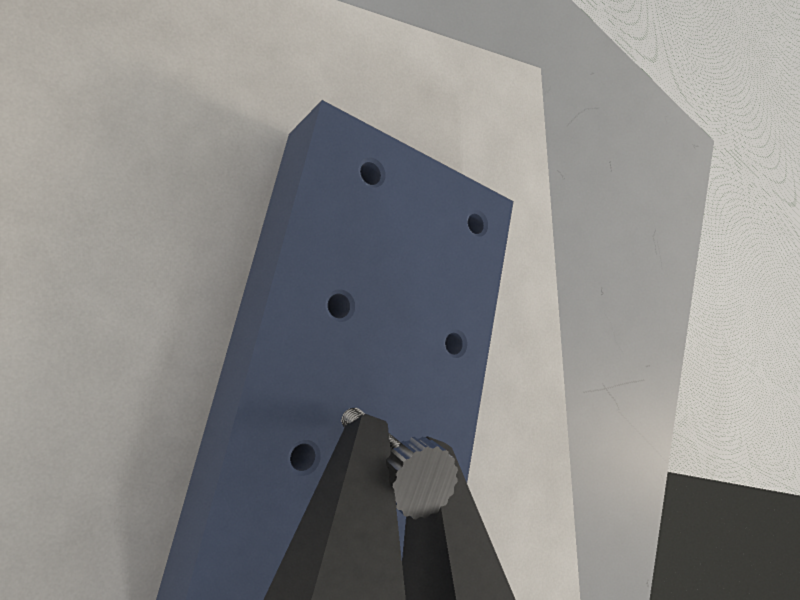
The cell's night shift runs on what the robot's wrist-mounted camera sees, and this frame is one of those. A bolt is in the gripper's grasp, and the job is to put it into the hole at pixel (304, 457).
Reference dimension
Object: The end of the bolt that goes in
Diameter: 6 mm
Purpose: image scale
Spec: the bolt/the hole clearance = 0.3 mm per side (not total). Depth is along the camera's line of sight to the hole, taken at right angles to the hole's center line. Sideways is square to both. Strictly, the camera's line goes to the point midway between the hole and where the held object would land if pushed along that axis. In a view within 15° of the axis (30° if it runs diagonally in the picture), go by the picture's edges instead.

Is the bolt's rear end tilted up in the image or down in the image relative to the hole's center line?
down
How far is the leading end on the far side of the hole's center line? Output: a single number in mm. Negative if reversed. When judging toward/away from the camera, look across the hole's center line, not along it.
8
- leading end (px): [351, 418]
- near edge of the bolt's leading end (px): [342, 415]
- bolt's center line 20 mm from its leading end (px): [386, 448]
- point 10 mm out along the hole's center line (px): [320, 464]
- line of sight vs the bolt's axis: 30°
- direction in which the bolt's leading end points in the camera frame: [-0.46, -0.14, 0.88]
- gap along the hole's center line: 4 mm
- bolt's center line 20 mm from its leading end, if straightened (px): [392, 426]
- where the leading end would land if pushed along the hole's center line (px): [345, 417]
